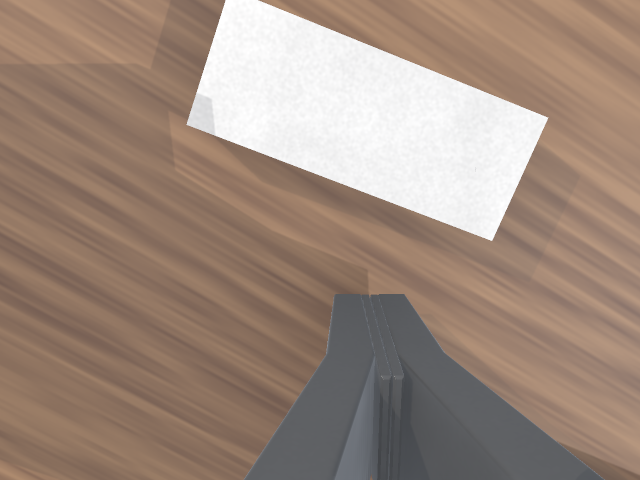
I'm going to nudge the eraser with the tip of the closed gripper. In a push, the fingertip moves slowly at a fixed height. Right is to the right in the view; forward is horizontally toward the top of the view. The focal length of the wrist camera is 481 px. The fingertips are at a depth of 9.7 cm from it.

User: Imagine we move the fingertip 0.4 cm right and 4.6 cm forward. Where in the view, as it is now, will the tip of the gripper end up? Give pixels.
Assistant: (393, 106)

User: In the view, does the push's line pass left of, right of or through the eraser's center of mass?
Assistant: Right of it

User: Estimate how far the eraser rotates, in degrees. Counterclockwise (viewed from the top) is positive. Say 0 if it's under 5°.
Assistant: 27
